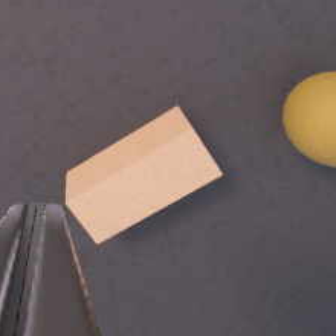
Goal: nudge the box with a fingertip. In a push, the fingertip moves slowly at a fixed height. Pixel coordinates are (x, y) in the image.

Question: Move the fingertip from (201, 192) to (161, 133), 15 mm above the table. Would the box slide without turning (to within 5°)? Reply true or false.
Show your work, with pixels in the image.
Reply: In the image, it goes mostly up.
The center of mass is at (138, 173). Projected to the push's height, it's at (137, 169).
The push's line passes right of the center of mass.
Pushing up, right of the center of mass, turns it counterclockwise.
Answer: false
